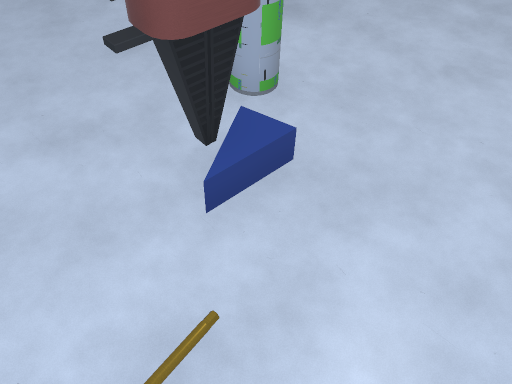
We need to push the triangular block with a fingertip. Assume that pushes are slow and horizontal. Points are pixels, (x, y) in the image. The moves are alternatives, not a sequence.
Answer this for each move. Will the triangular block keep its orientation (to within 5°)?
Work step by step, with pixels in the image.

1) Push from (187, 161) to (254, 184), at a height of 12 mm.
Center of mass: (248, 152)
Looking along the push, its line passes 26 mm right of the center of mass.
Pushing on the right turns it counterclockwise.
Answer: No

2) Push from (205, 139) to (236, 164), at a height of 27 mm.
Center of mass: (248, 152)
Looking along the push, its line passes 23 mm right of the center of mass.
Pushing on the right turns it counterclockwise.
Answer: No

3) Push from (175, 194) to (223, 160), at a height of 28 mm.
Center of mass: (248, 152)
The line of the push goes through the center of mass.
The fingertip meets that side 63° from head-on, so it slides along it, and the force ends up right of the center of mass.
That turns it counterclockwise.
Answer: No

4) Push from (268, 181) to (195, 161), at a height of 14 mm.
Center of mass: (248, 152)
Looking along the push, its line passes 23 mm left of the center of mass.
Pushing on the left turns it clockwise.
Answer: No

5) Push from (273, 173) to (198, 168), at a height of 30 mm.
Center of mass: (248, 152)
Looking along the push, its line passes 36 mm left of the center of mass.
Pushing on the left turns it clockwise.
Answer: No

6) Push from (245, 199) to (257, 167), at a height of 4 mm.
Center of mass: (248, 152)
Looking along the push, its line passes 9 mm right of the center of mass.
The fingertip meets that side 56° from head-on, so it slides along it, and the force ends up near the center of mass.
Answer: Yes
